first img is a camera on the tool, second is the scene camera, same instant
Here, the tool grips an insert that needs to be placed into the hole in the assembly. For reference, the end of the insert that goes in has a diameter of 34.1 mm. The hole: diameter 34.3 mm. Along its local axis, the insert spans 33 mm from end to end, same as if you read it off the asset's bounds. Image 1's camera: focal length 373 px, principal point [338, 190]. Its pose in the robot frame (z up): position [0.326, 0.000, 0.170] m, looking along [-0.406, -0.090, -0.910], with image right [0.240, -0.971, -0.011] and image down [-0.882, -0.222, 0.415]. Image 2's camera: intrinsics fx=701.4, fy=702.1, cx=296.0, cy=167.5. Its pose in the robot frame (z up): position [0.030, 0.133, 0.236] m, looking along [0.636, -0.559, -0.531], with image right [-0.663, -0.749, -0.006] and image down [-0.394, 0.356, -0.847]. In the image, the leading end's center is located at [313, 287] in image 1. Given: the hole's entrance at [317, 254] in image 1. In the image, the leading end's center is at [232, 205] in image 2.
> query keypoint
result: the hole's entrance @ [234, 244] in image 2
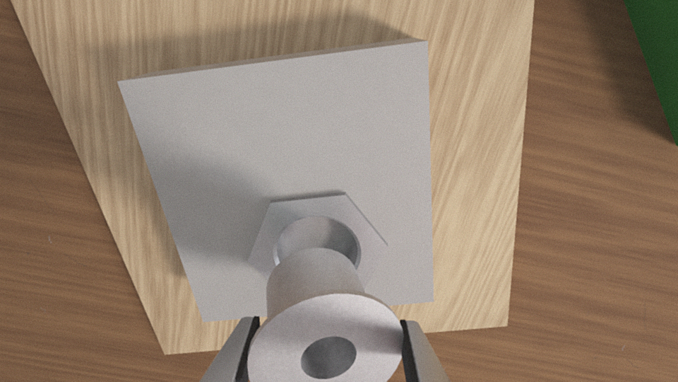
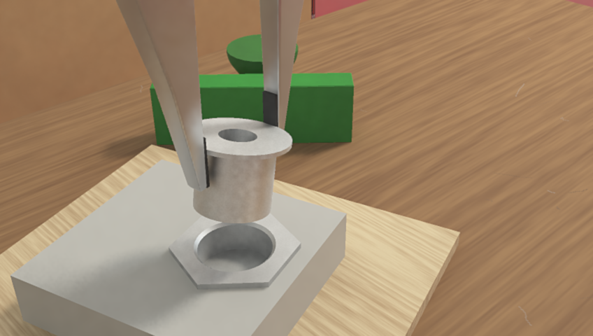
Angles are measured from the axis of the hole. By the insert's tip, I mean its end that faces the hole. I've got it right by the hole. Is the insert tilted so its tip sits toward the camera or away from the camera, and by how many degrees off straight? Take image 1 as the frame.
Tip away from the camera, 2.1°

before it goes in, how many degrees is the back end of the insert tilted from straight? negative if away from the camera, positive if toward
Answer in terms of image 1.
+2.1°

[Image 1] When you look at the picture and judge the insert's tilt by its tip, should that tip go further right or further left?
The tip should go further right.

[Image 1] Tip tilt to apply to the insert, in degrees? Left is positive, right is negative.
-12.1°
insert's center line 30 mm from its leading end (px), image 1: [327, 351]
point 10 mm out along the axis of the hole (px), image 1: [315, 268]
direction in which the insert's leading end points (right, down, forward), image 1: [-0.20, -0.40, 0.90]
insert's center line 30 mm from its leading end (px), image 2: [237, 141]
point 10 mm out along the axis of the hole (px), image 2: [233, 227]
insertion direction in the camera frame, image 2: [0.01, 0.85, 0.53]
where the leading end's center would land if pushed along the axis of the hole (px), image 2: [234, 244]
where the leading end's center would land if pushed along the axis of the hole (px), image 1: [317, 254]
